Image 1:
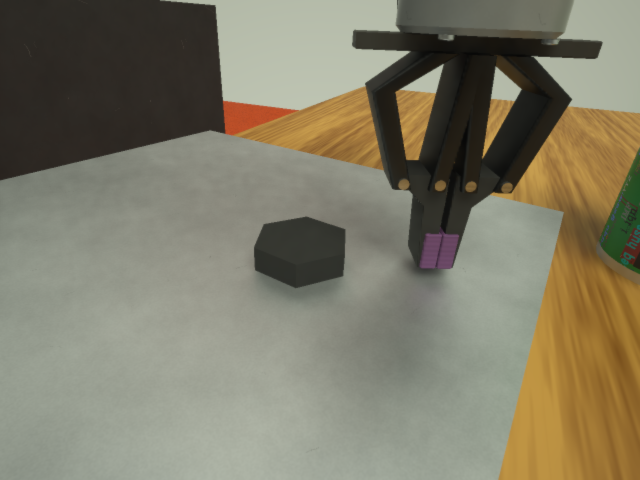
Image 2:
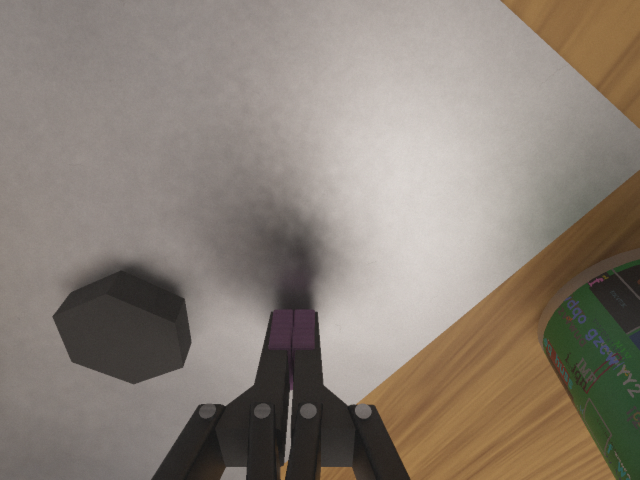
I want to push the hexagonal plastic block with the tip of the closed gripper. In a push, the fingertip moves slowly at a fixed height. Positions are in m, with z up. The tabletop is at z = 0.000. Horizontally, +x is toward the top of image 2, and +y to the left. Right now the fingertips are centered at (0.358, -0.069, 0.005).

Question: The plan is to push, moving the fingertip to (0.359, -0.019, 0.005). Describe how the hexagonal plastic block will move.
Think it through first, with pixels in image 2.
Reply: The push goes from (295, 331) to (164, 329).
In image 2, it goes mostly left.
The center of mass is at (127, 330).
The push's line passes through the center of mass.
Pushing left, through the center of mass, slides it with almost no turn.
Answer: It slides along with almost no turn.
